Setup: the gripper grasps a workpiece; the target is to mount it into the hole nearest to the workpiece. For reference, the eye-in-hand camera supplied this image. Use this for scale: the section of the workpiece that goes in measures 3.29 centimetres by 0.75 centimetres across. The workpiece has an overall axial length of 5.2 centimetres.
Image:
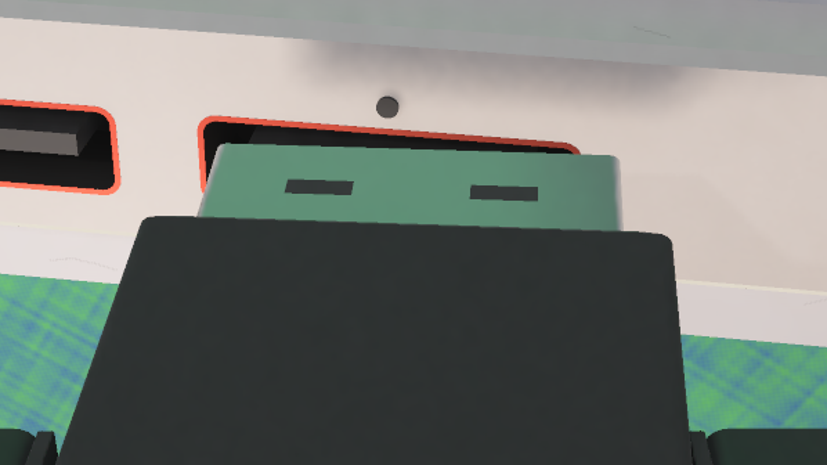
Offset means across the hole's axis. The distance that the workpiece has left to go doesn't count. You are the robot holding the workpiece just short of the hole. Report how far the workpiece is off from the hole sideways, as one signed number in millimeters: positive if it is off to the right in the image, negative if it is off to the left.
+2.7 mm
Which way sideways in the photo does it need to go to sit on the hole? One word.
left
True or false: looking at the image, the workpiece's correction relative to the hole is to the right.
False
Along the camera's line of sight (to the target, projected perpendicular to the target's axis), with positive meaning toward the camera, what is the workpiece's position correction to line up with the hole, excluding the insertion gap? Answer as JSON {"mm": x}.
{"mm": -5.6}
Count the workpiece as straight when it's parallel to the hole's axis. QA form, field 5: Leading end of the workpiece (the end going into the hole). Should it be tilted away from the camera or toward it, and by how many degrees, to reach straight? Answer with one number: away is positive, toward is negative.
9°
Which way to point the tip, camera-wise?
Away from the camera.
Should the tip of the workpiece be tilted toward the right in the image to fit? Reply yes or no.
yes
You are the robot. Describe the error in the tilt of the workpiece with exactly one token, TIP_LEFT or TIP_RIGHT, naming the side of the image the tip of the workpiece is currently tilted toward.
TIP_LEFT
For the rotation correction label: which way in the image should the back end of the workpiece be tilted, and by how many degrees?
Left, 5°
